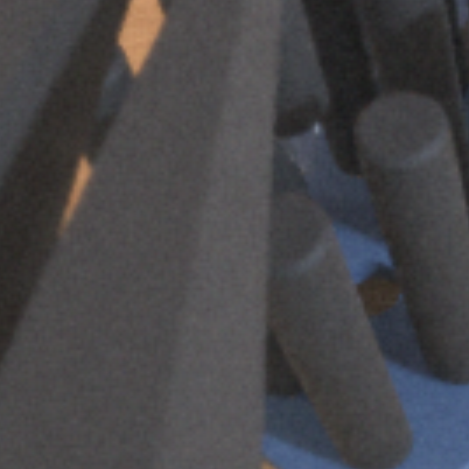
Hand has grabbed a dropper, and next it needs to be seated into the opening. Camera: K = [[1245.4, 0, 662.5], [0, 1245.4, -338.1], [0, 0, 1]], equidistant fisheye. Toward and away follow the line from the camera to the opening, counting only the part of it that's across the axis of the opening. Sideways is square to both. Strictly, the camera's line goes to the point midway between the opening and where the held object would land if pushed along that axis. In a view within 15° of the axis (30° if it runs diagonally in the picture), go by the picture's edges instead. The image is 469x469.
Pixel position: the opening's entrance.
(368, 288)

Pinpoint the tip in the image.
(309, 170)

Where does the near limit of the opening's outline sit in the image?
(378, 314)

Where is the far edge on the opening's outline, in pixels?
(359, 262)

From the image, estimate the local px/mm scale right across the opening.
5.6

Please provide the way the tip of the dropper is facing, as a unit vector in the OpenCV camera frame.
[0.00, 0.85, 0.52]

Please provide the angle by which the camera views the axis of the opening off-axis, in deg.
32 degrees

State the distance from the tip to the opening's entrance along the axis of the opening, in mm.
34.6 mm

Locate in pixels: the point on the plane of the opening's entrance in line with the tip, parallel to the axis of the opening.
(349, 281)

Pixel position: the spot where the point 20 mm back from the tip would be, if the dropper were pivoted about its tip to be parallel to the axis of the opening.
(282, 90)

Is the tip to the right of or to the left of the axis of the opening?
left

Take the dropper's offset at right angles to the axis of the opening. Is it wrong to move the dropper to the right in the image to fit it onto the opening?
No

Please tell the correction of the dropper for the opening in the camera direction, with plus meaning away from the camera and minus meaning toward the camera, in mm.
-2.6 mm

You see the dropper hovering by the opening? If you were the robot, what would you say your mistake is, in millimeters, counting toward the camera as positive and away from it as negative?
-2.6 mm

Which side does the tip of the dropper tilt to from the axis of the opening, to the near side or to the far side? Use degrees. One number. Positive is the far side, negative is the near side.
0

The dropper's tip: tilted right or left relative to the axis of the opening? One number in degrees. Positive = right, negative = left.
0
